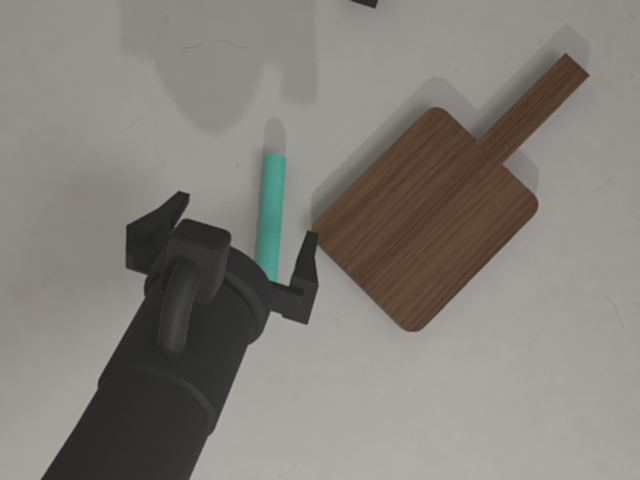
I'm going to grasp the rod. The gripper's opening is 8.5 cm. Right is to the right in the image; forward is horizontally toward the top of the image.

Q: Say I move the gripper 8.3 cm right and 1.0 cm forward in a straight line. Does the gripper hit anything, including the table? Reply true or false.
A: false
